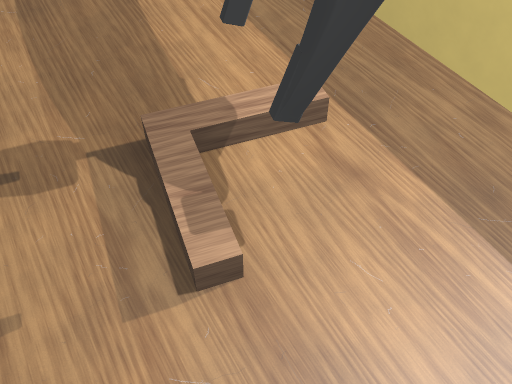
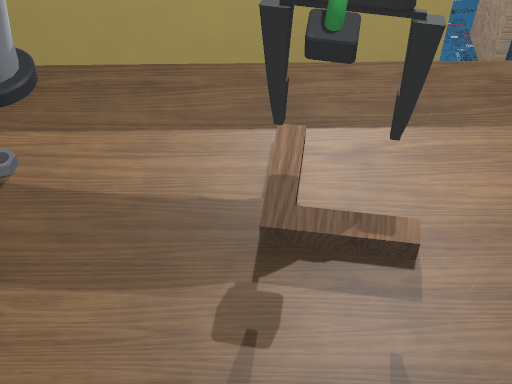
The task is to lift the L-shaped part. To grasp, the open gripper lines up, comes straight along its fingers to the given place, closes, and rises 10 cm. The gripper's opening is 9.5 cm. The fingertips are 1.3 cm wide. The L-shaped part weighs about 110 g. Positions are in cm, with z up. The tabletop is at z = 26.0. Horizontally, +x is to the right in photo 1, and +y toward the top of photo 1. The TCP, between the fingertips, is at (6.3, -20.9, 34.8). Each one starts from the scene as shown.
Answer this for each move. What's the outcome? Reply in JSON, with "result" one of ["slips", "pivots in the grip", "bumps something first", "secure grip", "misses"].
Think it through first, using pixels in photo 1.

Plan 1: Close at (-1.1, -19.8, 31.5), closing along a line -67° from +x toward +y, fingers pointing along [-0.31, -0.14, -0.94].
Open fingertips: (126, 62) and (165, 144)
Their height above the table: 5.5 cm
Way in: clear.
Between the pads: nothing. They close 3.0 cm short of it.
Answer: {"result": "misses"}

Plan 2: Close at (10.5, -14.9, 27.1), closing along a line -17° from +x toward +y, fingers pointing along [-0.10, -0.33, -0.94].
Open fingertips: (251, 94) and (370, 116)
Their height above the table: 1.1 cm
Way in: clear.
The fingers overlap it by 1.6 cm from their tips.
They meet a corner or a slope.
That's too steep for friction to hold.
Answer: {"result": "slips"}

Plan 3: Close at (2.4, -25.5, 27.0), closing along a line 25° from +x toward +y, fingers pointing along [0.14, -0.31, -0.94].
Open fingertips: (125, 233) and (262, 186)
Their height above the table: 1.0 cm
Way in: clear.
The fingers overlap it by 1.7 cm from their tips.
Width at the pads: 3.0 cm
Once gripped, the pads press on it head-on.
Weight: about 110 g
Center of mass: (218, 153)
The pads can hold that.
Answer: {"result": "secure grip"}

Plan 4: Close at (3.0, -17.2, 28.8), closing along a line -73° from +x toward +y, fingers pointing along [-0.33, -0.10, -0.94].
Open fingertips: (197, 70) and (228, 148)
Their height above the table: 2.8 cm
Way in: clear.
Between the pads: nothing. They close 0.3 cm short of it.
Answer: {"result": "misses"}

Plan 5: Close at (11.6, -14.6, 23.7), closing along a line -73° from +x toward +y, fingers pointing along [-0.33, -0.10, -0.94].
Open fingertips: (300, 101) and (343, 173)
Their height above the table: -2.3 cm
Way in: a finger hits the table at (316, 71).
Answer: {"result": "bumps something first"}
